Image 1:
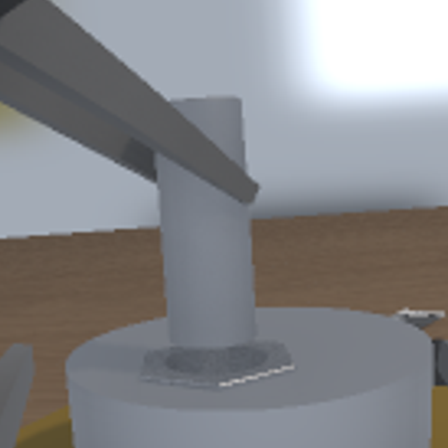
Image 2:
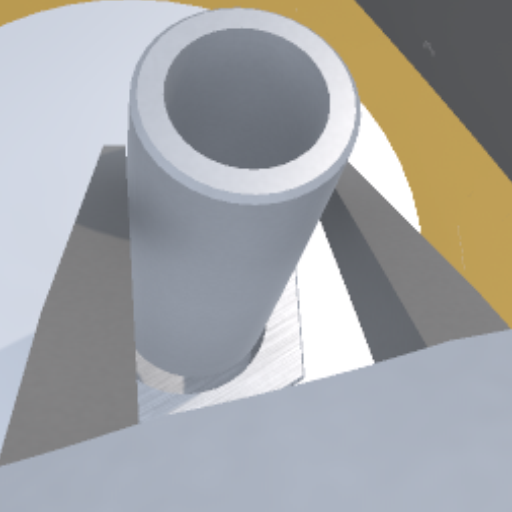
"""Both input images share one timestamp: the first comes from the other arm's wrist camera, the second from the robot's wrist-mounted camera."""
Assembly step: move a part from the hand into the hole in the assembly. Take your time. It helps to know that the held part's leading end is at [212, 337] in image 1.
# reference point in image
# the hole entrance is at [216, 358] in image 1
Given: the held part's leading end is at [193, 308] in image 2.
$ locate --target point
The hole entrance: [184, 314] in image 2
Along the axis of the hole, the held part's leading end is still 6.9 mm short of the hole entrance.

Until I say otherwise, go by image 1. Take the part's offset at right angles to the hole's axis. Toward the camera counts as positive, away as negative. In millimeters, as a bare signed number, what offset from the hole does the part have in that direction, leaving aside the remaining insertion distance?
1

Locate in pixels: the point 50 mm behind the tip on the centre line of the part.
[200, 158]

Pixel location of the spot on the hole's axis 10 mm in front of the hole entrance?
[214, 324]

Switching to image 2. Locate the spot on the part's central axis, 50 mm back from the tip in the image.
[229, 168]

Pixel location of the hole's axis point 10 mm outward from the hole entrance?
[189, 294]

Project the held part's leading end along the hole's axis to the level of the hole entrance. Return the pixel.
[190, 320]

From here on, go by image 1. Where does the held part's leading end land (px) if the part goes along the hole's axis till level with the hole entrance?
[214, 360]
